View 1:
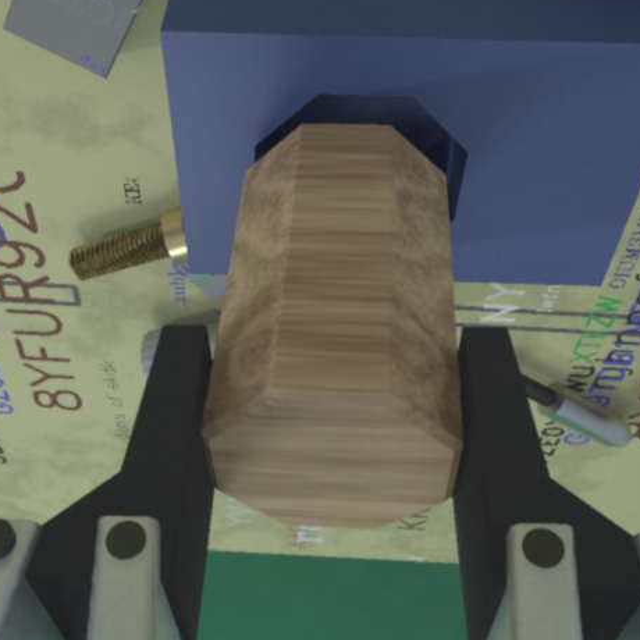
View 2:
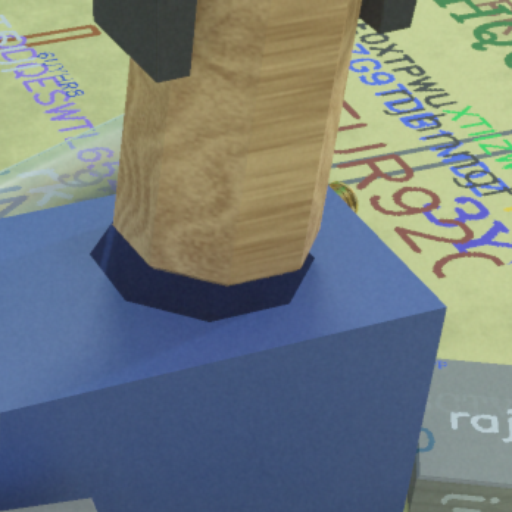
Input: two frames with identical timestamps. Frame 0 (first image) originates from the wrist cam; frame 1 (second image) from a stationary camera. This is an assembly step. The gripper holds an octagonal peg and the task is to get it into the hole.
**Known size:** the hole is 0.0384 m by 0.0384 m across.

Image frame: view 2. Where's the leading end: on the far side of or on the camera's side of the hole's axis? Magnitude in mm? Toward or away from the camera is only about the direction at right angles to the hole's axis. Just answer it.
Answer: 1.5 mm to the far side
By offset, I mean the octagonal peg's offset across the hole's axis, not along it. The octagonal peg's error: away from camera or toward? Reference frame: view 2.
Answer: Away from the camera.
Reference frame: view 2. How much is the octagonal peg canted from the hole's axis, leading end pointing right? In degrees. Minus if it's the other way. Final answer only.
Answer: -2
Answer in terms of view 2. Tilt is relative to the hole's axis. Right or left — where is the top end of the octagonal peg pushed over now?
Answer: It is pushed over to the right.
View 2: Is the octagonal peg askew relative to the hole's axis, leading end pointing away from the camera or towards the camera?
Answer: Towards
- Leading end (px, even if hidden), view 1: (344, 200)
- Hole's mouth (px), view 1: (357, 184)
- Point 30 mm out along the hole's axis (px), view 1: (360, 301)
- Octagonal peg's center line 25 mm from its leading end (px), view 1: (339, 300)
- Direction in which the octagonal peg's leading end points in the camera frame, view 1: [0.08, -0.76, 0.64]
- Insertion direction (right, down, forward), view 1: [0.04, -0.76, 0.65]
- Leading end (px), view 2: (215, 232)
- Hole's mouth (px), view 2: (201, 256)
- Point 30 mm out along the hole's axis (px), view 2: (217, 112)
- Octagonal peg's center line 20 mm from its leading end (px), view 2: (229, 135)
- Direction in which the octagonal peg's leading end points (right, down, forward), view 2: [-0.02, 0.76, 0.65]
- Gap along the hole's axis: 4.4 mm
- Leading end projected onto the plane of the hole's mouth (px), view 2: (213, 252)
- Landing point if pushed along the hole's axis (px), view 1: (344, 185)
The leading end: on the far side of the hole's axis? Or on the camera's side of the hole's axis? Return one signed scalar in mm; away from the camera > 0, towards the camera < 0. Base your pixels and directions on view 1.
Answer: 0.1
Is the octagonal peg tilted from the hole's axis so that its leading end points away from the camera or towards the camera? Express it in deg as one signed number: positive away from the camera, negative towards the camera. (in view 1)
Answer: -1
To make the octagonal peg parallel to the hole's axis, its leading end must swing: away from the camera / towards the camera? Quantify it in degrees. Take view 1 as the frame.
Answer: 1 deg away
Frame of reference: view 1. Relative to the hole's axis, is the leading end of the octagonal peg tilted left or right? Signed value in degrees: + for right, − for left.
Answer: 2
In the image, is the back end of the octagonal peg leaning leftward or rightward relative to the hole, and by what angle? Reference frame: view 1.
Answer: Leftward, 2°
